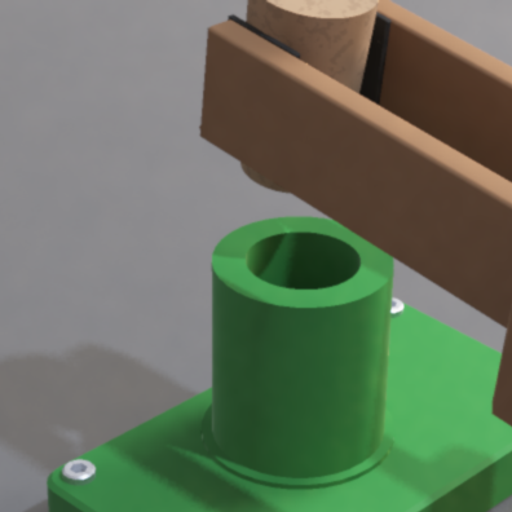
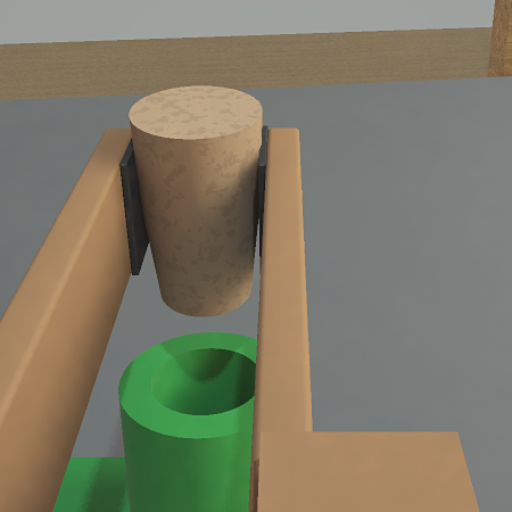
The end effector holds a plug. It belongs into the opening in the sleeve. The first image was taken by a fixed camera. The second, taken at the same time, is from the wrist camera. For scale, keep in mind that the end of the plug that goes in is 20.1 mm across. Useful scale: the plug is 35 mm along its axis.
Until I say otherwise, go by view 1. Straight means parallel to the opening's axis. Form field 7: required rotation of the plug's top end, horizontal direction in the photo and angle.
Left, 6°
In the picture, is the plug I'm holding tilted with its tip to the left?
Yes
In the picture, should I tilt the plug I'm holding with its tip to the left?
No
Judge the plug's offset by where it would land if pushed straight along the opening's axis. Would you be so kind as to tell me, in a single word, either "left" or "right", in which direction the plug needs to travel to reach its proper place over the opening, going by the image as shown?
right
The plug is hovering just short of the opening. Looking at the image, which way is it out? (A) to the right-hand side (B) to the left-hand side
B
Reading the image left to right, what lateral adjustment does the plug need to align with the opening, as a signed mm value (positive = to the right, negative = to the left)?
+3.1 mm
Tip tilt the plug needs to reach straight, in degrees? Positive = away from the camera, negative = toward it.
-5°
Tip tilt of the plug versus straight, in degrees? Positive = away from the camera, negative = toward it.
+5°
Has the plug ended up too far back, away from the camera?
Yes
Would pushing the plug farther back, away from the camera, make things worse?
Yes
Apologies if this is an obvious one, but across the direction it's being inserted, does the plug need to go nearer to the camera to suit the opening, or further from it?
nearer
